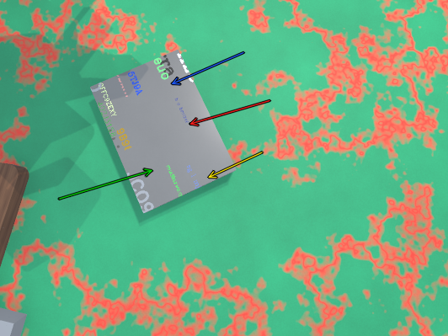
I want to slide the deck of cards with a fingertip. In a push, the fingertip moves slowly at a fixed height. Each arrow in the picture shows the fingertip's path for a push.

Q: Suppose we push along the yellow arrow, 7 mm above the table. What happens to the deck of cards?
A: It slides, and turns clockwise by about 25° (seen from above).
